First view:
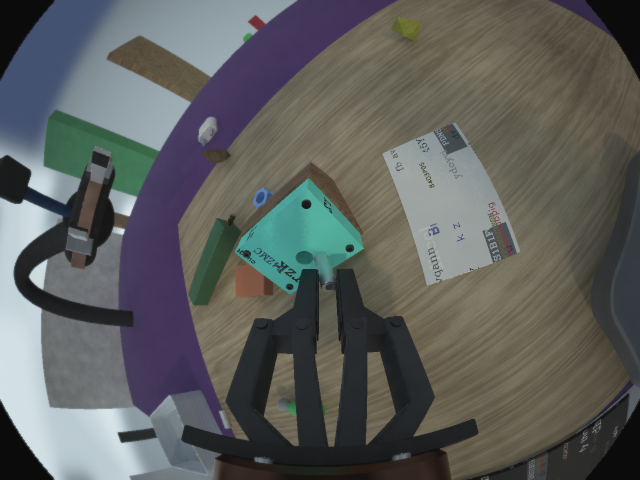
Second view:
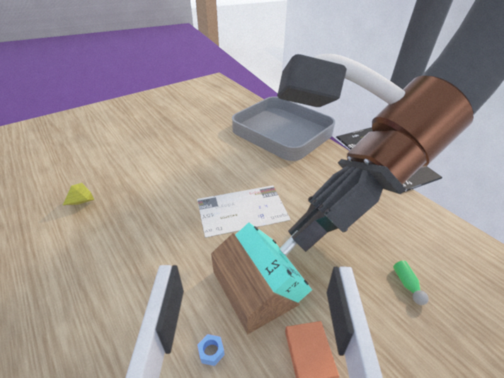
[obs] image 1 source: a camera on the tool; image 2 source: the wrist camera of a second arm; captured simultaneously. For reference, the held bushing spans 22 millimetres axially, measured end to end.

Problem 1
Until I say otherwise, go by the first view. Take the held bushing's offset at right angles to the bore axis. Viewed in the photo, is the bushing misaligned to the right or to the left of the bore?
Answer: Right
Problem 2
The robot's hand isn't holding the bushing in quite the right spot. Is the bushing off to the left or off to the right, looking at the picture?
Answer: It's off to the right.
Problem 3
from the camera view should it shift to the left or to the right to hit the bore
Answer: to the left
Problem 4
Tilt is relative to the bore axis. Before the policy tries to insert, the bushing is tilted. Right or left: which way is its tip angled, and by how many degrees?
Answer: Left, 11 degrees
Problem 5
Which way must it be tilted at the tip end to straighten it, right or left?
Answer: right
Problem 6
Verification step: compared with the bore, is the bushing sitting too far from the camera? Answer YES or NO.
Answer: NO
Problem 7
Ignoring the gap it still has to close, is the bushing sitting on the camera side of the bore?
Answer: Yes
